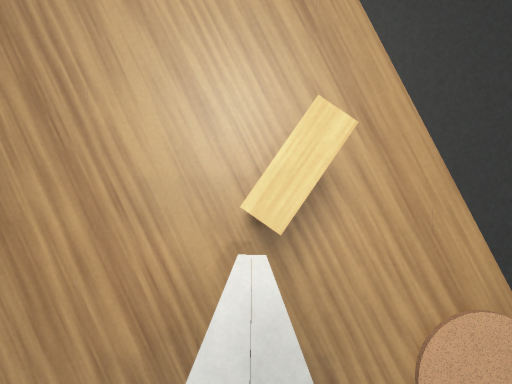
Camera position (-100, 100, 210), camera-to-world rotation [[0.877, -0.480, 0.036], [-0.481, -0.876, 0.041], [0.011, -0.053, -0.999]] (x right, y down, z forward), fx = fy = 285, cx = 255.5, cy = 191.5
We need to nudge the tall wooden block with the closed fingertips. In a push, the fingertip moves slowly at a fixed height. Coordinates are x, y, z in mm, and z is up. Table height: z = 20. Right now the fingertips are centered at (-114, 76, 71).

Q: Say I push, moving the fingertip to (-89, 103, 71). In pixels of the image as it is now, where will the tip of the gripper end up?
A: (270, 191)

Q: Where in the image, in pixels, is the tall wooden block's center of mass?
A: (289, 173)

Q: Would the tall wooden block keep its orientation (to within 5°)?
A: No

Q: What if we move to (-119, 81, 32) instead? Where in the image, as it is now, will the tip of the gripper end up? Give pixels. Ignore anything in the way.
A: (239, 249)

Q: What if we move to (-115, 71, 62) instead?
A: (254, 272)
